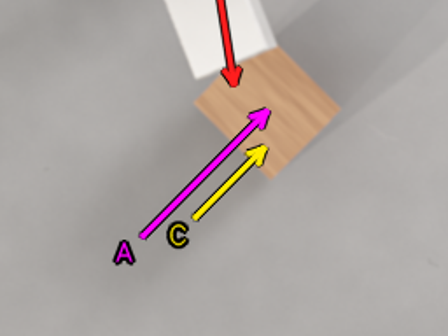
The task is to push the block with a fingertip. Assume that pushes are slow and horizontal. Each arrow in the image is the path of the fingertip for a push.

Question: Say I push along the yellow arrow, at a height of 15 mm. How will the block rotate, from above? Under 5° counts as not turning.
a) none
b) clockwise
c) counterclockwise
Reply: c
